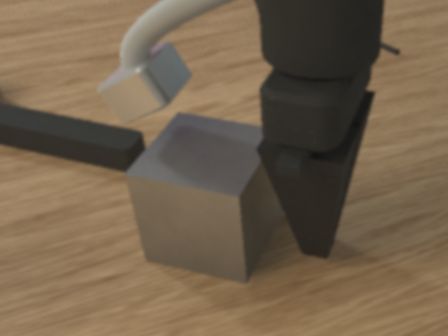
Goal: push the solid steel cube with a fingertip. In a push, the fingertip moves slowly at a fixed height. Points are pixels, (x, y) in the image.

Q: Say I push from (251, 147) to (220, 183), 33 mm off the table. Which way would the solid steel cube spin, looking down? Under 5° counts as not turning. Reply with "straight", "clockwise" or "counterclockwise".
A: straight
